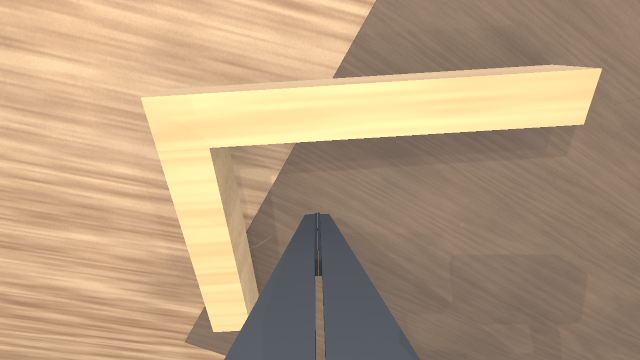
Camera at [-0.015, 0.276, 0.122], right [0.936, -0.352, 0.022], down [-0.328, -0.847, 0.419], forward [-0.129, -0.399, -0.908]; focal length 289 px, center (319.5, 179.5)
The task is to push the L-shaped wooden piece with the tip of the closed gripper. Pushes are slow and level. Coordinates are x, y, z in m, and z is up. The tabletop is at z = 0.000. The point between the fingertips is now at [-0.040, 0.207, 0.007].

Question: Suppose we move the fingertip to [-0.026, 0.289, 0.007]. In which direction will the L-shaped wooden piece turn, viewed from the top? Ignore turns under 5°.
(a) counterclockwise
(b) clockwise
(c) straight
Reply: c

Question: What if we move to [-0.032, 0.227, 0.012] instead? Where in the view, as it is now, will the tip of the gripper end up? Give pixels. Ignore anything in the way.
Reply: [318, 182]

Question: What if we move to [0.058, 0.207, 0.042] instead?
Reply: [607, 185]
